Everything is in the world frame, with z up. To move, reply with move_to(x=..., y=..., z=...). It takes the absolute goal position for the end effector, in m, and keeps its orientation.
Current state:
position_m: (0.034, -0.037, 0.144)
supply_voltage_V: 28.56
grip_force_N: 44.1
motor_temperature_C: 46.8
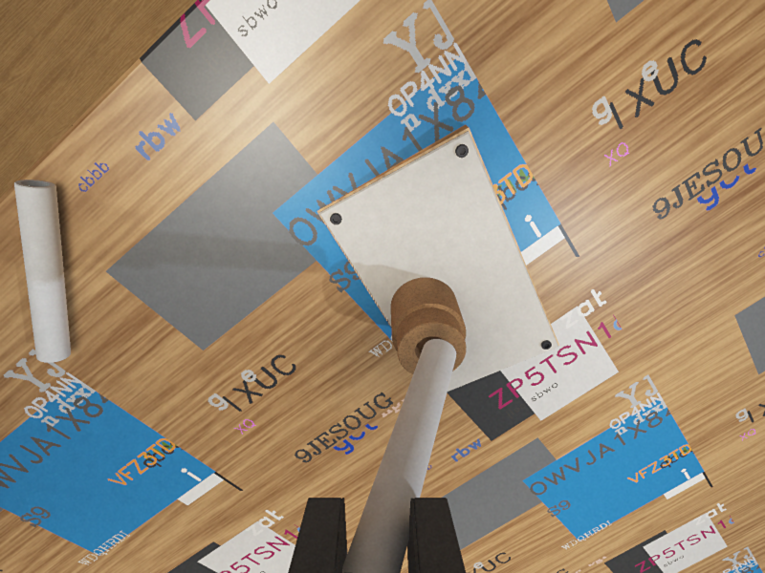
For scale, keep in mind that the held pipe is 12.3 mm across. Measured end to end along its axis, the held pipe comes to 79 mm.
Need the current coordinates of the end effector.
(0.034, -0.037, 0.144)
